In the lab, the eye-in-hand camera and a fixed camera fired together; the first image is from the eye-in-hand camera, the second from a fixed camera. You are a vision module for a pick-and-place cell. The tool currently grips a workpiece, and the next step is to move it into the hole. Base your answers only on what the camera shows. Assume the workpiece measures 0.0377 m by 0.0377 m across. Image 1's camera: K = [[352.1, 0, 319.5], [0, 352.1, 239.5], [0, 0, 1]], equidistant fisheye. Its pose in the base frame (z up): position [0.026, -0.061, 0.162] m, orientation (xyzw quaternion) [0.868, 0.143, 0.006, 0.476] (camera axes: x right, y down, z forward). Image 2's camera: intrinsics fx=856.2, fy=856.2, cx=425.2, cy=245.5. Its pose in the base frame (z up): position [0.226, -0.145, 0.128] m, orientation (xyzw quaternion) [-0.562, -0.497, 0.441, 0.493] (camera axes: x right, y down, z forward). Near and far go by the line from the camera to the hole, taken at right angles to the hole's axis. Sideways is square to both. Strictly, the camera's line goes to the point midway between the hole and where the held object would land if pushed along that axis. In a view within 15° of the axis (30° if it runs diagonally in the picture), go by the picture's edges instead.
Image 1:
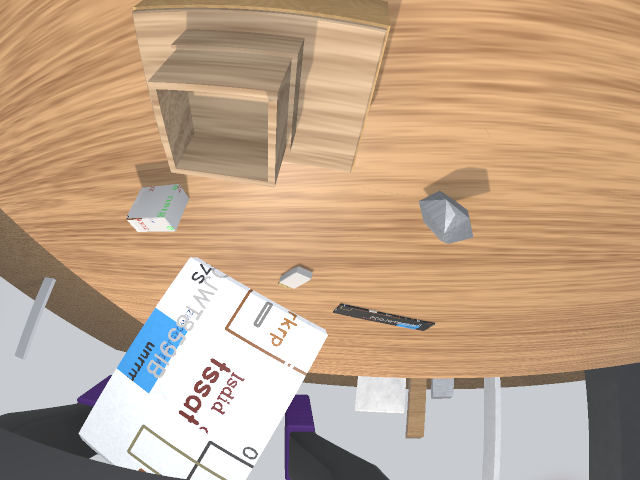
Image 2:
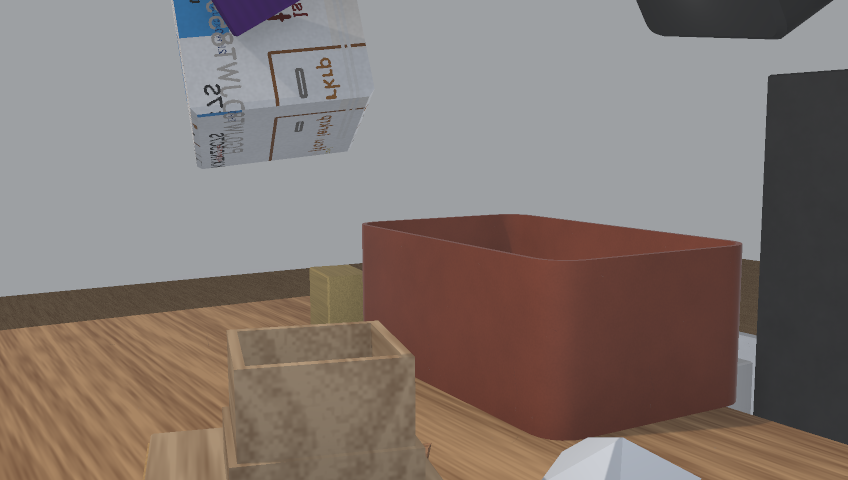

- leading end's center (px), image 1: (262, 311)
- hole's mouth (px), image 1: (214, 137)
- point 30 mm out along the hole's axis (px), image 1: (184, 202)
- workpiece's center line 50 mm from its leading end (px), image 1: (172, 462)
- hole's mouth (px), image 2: (314, 342)
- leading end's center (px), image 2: (280, 135)
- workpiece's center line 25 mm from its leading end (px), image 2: (262, 32)
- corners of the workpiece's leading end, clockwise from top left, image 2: (197, 114), (369, 96), (347, 151), (202, 169)
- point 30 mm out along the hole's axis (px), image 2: (311, 231)
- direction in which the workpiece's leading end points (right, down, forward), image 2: [0.20, 0.96, -0.18]
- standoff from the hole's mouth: 55 mm
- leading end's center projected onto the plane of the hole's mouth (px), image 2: (286, 374)
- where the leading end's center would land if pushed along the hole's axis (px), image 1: (295, 169)
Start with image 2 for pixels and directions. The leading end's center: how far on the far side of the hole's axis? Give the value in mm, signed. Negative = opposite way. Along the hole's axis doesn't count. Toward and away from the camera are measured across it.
-31
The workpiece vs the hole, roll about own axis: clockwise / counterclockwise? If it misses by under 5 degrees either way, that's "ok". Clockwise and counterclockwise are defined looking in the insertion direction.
ok
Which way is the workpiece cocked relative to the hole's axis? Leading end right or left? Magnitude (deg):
right, 8 degrees
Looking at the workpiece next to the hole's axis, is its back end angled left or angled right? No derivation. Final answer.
left
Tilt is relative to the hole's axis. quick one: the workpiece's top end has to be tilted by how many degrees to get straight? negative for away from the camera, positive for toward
+19°
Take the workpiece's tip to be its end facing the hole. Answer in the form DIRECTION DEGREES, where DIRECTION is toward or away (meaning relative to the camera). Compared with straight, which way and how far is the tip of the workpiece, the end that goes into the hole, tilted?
toward 19
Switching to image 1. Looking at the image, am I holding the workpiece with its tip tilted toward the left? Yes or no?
No
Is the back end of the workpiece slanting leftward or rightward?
It slants leftward.
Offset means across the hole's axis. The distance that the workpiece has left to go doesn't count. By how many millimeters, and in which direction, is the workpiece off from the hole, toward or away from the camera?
2 mm away from the camera
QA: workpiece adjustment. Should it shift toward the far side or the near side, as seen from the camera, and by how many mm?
Near side, 2 mm
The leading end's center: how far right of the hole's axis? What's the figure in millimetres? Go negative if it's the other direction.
+31
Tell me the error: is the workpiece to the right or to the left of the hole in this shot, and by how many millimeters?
To the right, 31 millimeters
